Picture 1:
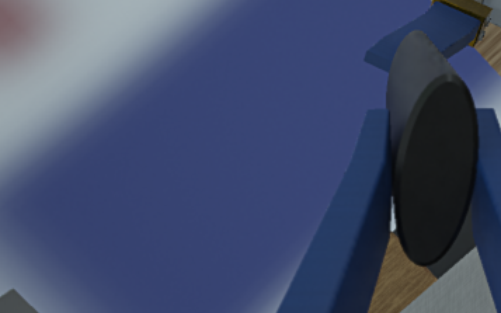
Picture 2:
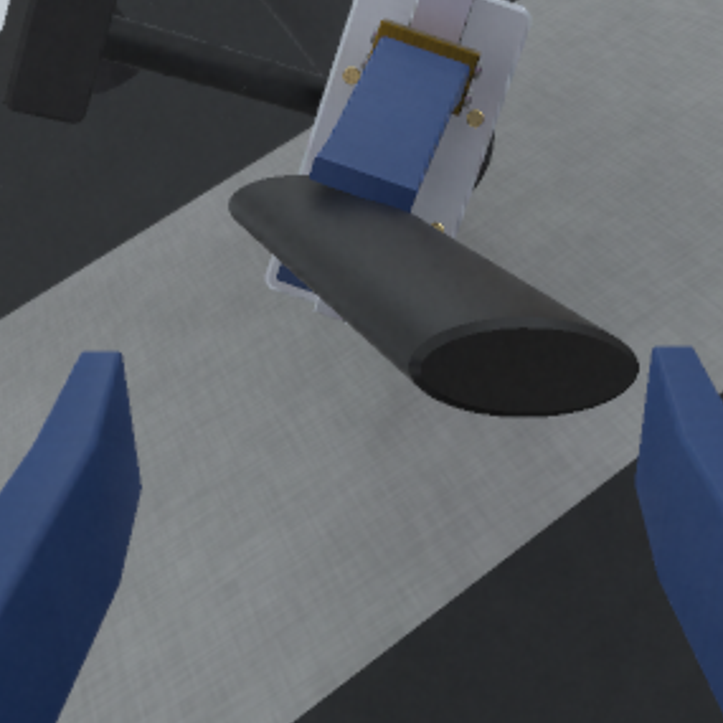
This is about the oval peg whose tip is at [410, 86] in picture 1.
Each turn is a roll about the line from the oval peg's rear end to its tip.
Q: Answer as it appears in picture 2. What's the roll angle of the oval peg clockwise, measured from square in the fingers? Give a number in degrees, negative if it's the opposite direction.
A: -9

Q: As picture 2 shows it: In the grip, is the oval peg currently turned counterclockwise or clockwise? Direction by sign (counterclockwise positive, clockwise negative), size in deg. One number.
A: 9

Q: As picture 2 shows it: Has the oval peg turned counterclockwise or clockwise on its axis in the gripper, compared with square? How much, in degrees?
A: counterclockwise, 9°

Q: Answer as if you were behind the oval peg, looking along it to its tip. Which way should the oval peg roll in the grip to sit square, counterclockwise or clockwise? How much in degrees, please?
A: counterclockwise, 9°
